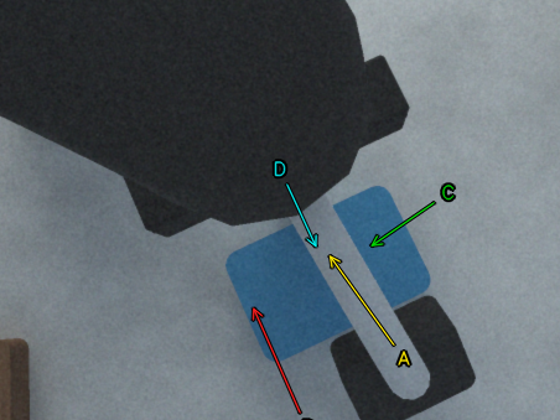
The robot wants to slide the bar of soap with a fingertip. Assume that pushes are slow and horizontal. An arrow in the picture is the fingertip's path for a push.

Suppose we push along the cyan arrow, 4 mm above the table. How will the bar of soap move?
It slides along with almost no turn.
